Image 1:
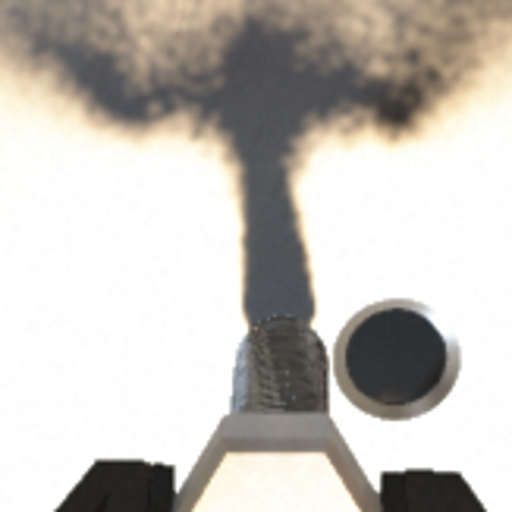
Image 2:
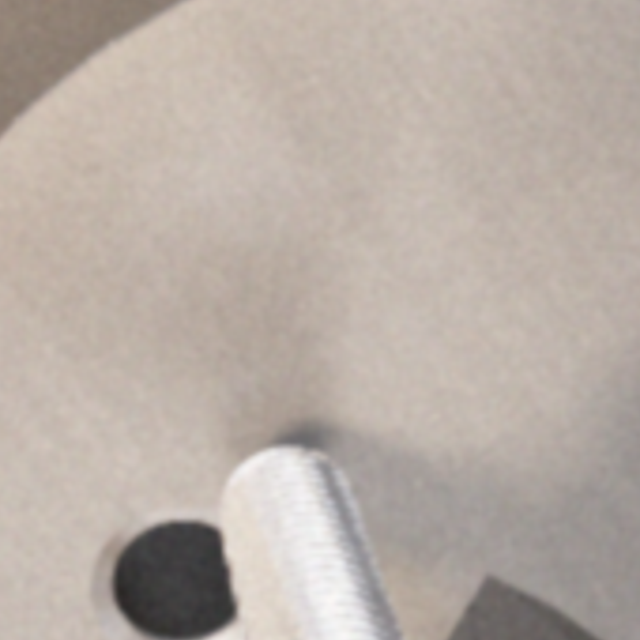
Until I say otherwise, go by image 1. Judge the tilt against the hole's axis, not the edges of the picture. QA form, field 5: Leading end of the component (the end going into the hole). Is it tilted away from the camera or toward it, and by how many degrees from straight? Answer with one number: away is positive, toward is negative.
3°

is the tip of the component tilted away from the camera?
yes

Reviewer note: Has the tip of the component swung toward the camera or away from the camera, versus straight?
The tip has swung 3° away from the camera.

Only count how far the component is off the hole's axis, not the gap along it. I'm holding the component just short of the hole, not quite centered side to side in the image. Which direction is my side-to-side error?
Leftward.

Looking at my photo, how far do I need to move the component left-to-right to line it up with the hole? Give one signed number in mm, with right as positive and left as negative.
+12.0 mm

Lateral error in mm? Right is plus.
-12.0 mm

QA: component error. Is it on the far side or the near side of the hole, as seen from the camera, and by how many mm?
Near side, 3.9 mm

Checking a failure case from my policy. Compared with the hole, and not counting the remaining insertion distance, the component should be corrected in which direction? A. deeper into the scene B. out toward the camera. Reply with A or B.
A
